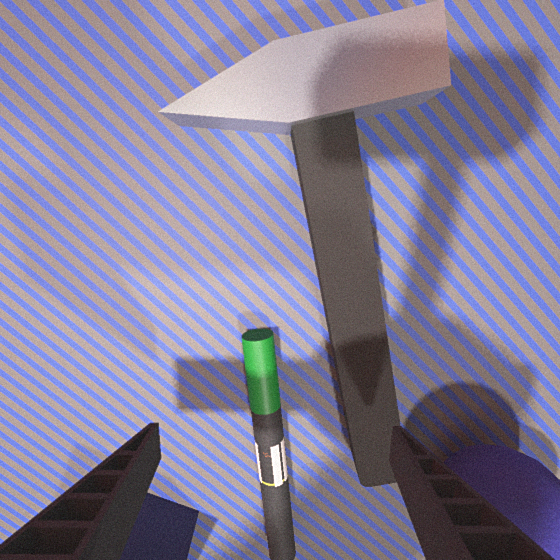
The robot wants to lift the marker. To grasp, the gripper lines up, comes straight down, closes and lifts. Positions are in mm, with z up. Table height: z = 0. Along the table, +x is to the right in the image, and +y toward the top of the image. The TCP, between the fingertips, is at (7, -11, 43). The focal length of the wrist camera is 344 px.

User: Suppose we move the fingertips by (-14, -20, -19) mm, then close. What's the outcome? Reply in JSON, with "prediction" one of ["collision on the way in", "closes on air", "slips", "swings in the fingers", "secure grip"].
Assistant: {"prediction": "closes on air"}

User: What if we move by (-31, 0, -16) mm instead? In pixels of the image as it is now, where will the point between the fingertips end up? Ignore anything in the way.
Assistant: (210, 417)

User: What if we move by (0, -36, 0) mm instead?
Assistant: (275, 511)
